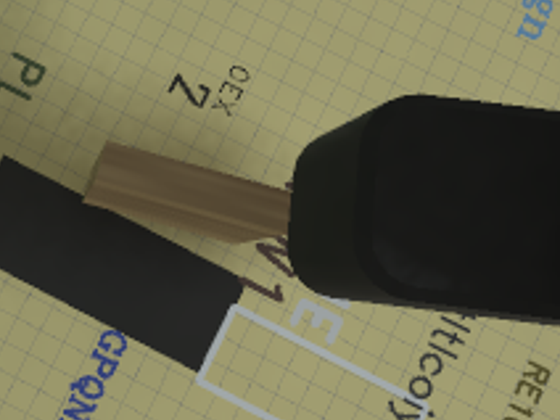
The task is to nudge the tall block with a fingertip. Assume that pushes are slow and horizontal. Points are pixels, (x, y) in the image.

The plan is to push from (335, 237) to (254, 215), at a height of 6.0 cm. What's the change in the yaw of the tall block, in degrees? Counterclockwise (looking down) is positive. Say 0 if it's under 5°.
0
